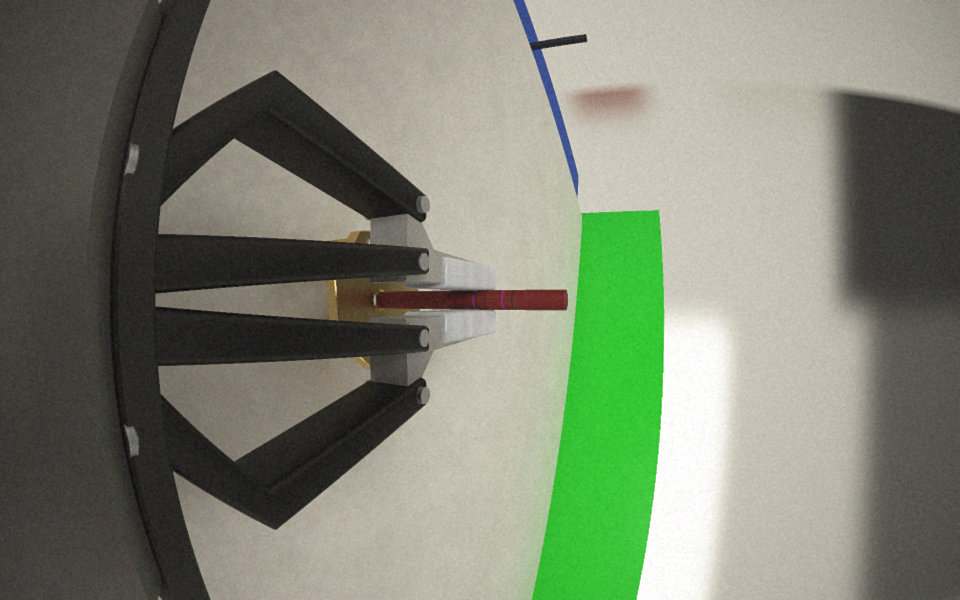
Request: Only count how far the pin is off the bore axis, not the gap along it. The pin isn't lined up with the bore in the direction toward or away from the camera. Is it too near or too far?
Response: Too near
